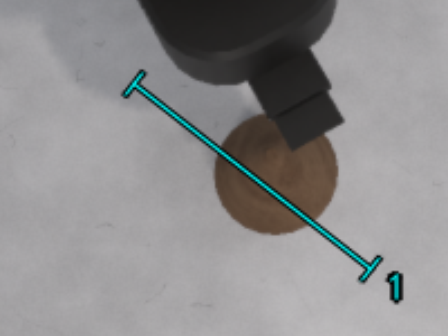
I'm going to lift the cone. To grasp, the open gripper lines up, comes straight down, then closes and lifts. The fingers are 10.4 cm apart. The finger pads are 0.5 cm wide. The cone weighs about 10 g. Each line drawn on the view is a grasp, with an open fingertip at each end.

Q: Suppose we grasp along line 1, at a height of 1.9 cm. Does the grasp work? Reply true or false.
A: false
